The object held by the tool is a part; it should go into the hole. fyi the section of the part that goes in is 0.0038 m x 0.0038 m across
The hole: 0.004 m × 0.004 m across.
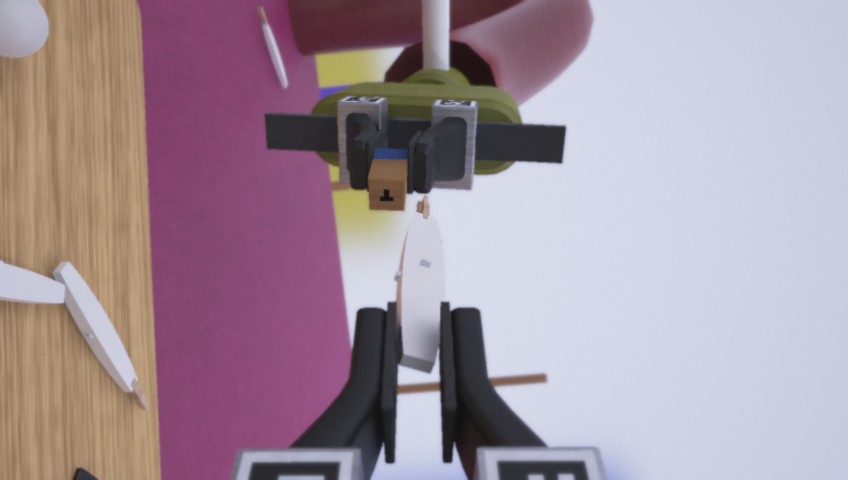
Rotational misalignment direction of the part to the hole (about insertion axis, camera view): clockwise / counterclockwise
clockwise

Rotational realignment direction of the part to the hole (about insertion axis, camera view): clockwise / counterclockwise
counterclockwise

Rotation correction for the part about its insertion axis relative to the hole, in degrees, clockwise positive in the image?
-17.2

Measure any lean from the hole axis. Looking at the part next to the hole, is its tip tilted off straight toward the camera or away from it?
Its tip is tilted off away from the camera.

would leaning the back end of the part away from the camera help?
yes

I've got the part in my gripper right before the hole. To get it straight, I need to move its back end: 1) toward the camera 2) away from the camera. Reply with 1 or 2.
2

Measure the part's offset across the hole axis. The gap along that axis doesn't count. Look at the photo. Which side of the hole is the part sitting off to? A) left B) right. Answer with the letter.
B
